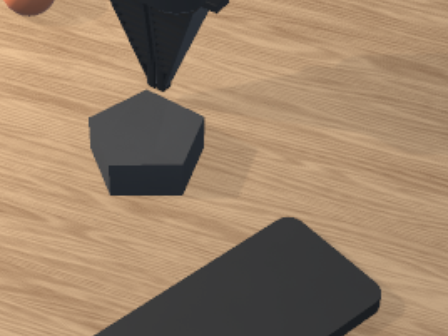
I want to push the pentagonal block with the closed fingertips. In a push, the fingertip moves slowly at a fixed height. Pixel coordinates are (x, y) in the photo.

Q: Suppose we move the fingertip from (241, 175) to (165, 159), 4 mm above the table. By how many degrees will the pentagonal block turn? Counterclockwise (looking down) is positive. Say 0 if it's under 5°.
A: 0
